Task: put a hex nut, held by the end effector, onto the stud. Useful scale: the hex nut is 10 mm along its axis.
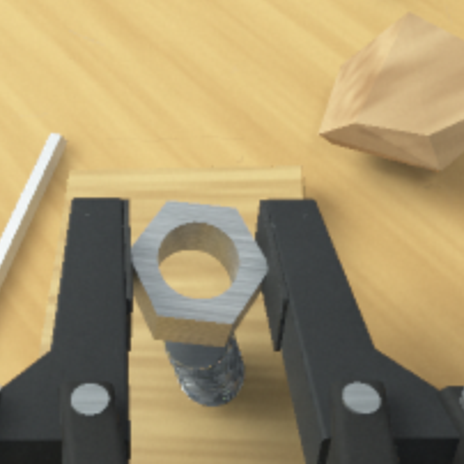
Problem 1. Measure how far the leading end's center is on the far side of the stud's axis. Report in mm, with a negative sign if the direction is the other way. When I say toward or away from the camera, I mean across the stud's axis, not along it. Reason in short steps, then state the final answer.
Leading end at [192, 286], stud at [196, 333]
Gap along the axis ≈ 4.0 mm
Pushed straight on, it lands at [196, 296]
Its miss has a component of 34.8 px farther from the camera
Scale that way ≈ 5.77 px/mm
Offset = 34.8 / 5.77 = 6.0 mm
Final answer: 6.0

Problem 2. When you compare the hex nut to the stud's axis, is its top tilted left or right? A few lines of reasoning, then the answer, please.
Leading end at [192, 286]
10 mm back along its center line: [198, 260]
If it were straight, that would be at [182, 258]
The difference has a component of 14.2 px right
At about 6.45 px/mm, that's 14.2 / 6.45 = 2.2 mm
Its top leans asin(2.2 / 10) = 13° that way, so its leading end points left
Final answer: Right

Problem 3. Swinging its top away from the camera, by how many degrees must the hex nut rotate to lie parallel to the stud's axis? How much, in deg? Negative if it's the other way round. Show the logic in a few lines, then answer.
Leading end at [192, 286]
10 mm back along its center line: [198, 260]
If it were straight, that would be at [182, 258]
The difference has a component of 6.4 px closer to the camera
At about 5.87 px/mm, that's 6.4 / 5.87 = 1.1 mm
Its top leans asin(1.1 / 10) = 6° that way, so its leading end points farther from the camera
Final answer: 6
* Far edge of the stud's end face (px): [185, 302]
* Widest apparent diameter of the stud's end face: 71 px
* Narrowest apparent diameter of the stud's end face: 68 px
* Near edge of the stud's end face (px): [208, 366]
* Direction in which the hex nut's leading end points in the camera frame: [-0.04, 0.61, 0.79]
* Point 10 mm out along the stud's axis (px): [187, 307]
